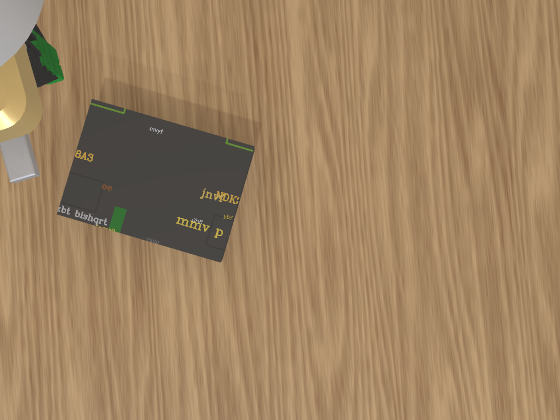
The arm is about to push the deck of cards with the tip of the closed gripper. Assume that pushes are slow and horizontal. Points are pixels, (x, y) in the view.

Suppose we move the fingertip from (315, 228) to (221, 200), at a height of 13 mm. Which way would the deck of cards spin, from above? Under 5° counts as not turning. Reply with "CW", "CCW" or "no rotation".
no rotation
